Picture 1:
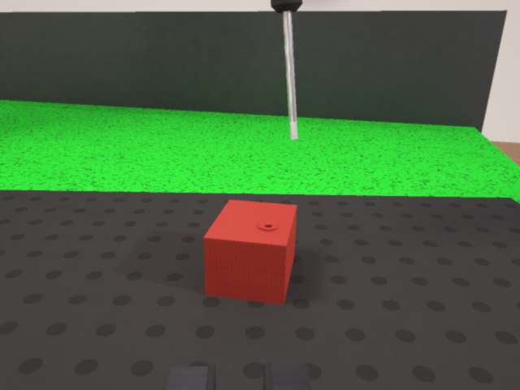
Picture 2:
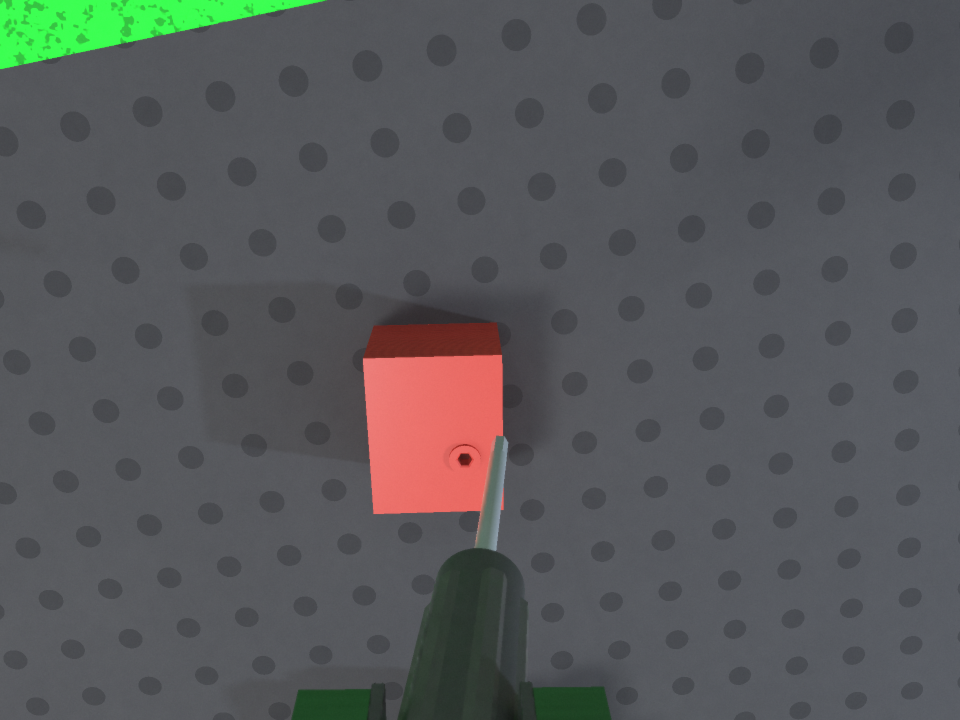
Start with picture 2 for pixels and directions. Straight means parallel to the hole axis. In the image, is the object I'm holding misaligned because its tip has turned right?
Yes
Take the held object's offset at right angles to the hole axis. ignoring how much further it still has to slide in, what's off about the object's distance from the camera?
it's too close
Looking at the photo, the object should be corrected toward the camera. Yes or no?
No
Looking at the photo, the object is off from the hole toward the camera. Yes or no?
Yes
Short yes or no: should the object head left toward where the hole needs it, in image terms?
Yes
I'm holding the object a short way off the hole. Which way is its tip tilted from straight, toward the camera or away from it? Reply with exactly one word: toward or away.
away
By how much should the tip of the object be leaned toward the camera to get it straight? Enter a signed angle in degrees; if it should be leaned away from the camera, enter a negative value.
3°
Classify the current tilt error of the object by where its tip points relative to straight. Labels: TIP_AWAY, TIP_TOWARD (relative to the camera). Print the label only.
TIP_AWAY
